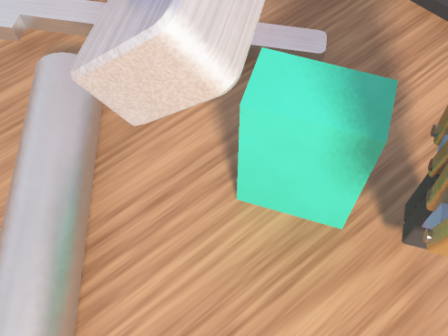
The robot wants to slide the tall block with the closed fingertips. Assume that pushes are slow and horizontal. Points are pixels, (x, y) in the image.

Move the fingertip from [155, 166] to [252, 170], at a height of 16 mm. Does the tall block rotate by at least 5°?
No.
